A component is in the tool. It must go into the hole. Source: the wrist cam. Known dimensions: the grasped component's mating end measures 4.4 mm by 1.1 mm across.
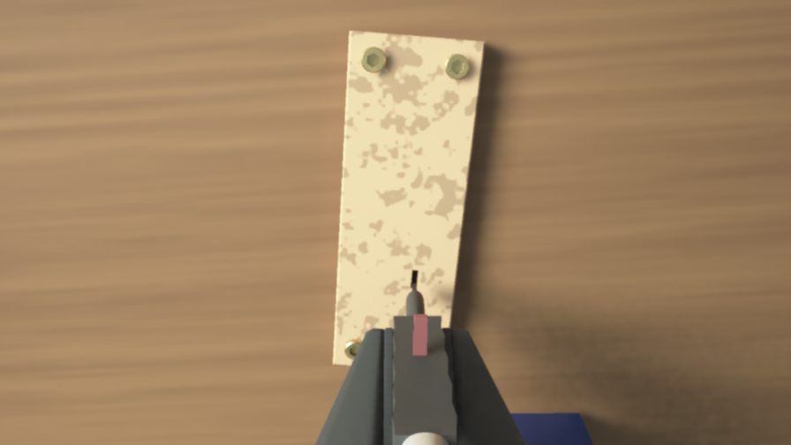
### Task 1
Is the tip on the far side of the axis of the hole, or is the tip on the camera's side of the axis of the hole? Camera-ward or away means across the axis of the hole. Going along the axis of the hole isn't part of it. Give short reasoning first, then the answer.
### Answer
Tip at (414, 291), hole at (414, 279)
Gap along the axis ≈ 4.6 mm
Pushed straight in, it lands at (414, 283)
Its miss has a component of 4.3 px away from the camera
Scale that way ≈ 3.75 px/mm
Offset = 4.3 / 3.75 = 1.1 mm
So: Far side
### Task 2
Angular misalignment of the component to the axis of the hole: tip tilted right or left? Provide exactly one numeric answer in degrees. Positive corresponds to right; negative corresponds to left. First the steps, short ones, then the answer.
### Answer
Tip at (414, 291)
30 mm back along its center line: (419, 367)
If it were straight, that would be at (415, 361)
The difference has a component of 3.5 px right
At about 5.34 px/mm, that's 3.5 / 5.34 = 0.7 mm
Its back end leans asin(0.7 / 30) = 1° that way, so its tip points left
So: -1
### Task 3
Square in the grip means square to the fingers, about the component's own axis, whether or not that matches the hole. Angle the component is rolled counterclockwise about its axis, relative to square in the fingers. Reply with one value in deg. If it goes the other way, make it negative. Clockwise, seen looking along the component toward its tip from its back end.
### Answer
0
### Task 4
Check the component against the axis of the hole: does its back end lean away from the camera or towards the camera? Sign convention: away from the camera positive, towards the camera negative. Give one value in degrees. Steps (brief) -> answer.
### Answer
If it were straight, the component would be seen about 26° from end-on
It's seen about 28° from end-on
Its back end leans 28 - 26 = 2° away from the camera, so its tip points towards the camera
So: 2
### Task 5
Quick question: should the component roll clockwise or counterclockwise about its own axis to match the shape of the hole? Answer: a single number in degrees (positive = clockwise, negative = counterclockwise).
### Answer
4
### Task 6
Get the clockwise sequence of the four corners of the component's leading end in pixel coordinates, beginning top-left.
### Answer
(411, 283), (416, 283), (416, 300), (411, 300)
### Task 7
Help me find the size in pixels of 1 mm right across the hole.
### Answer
4.1
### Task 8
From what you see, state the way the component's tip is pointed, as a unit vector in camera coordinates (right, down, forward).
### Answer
[0.00, -0.36, 0.93]
